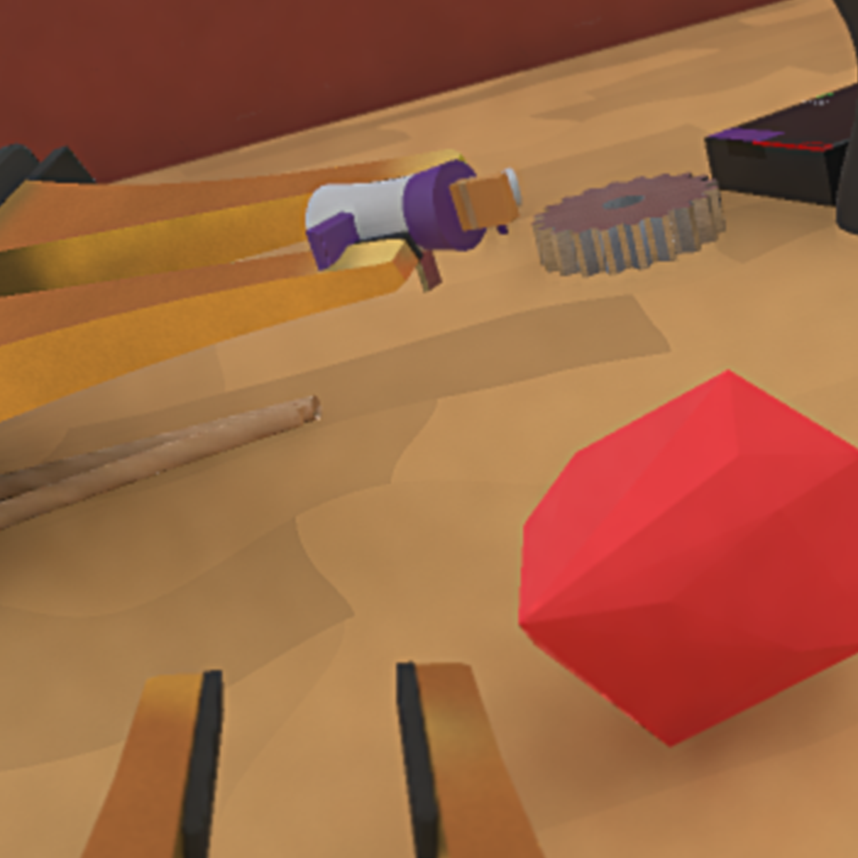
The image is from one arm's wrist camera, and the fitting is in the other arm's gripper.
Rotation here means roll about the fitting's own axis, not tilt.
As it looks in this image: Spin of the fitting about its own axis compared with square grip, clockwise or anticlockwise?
clockwise
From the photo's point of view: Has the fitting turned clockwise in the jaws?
yes
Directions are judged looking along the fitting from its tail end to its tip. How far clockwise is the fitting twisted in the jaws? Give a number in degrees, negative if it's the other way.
-20
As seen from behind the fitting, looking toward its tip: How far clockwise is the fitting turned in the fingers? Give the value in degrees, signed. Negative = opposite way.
-20
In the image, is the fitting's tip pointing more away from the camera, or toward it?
toward
